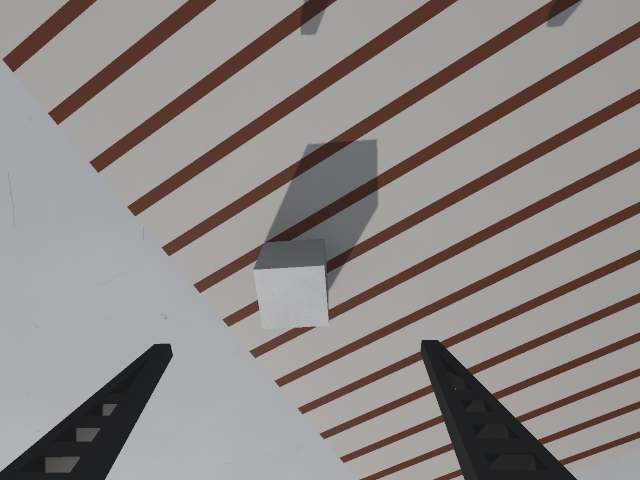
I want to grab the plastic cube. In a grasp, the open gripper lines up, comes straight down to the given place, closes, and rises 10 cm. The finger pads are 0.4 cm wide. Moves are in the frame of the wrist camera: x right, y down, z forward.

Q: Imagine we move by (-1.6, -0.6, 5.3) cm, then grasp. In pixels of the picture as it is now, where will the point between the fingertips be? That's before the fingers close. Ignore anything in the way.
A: (266, 298)

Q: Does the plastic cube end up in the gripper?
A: No.

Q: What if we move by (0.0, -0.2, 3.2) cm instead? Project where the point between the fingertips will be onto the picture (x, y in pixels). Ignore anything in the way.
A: (301, 317)

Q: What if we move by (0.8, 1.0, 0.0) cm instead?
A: (321, 382)

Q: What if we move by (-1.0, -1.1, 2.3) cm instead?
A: (271, 297)
